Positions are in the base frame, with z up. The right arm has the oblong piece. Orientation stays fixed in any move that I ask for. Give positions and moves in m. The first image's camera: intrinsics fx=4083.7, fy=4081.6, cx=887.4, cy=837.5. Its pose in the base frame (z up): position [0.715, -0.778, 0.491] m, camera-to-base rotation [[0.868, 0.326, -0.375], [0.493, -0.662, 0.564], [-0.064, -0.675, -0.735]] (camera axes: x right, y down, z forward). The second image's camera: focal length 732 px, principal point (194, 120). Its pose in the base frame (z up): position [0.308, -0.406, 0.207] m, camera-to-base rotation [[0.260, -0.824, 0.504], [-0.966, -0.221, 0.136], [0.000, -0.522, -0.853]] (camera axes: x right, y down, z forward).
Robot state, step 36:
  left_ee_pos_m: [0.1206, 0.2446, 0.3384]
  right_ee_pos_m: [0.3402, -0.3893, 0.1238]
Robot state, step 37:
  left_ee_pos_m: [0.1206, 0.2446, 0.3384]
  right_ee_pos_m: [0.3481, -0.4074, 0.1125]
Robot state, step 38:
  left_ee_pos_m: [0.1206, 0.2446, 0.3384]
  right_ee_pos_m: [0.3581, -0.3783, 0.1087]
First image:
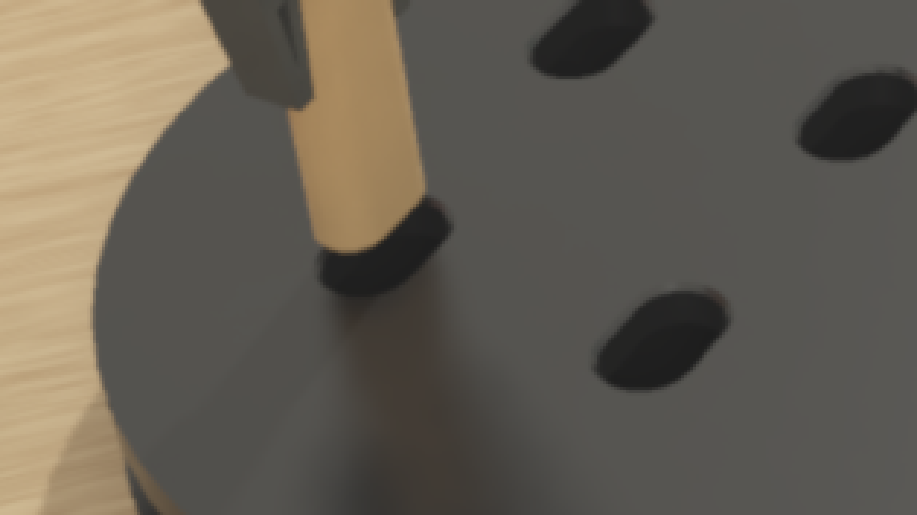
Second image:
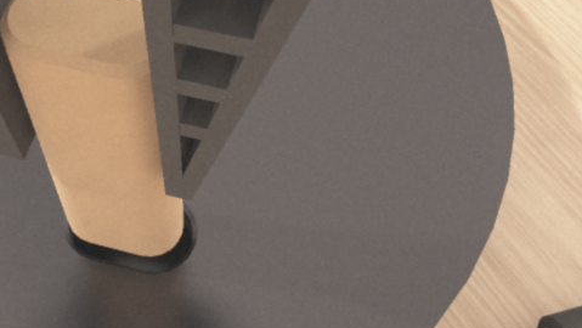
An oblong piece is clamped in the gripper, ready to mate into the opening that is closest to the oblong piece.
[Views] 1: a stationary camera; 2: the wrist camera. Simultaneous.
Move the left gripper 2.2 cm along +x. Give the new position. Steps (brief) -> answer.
Now at [0.1206, 0.2446, 0.3384]
Move by [0.0220, 0.0000, 0.0000]
x: 0.1206 + 0.0220 = 0.1426
y: 0.2446 + 0.0000 = 0.2446
z: 0.3384 + 0.0000 = 0.3384
So: [0.1426, 0.2446, 0.3384]

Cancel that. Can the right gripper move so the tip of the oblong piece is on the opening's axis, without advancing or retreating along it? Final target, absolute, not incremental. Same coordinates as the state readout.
[0.3596, -0.3782, 0.1087]
